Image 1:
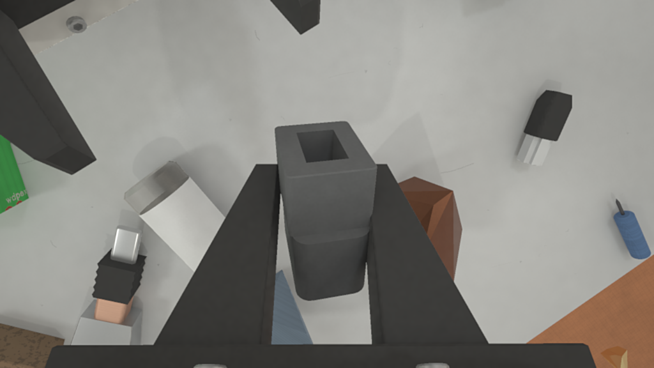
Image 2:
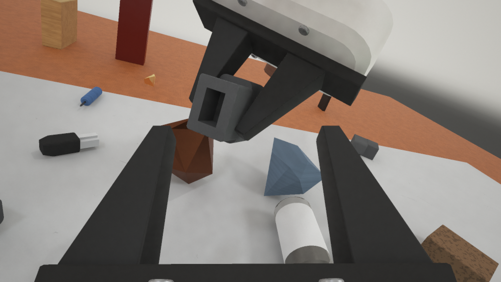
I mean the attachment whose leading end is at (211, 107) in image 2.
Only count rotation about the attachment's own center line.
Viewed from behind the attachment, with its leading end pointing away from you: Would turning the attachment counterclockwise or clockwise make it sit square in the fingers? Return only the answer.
counterclockwise
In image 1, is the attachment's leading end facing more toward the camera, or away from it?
toward
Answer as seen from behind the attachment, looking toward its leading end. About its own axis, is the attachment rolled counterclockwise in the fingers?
no
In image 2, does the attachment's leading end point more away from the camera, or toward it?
toward
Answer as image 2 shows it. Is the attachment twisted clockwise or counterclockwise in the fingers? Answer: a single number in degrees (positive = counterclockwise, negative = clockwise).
12
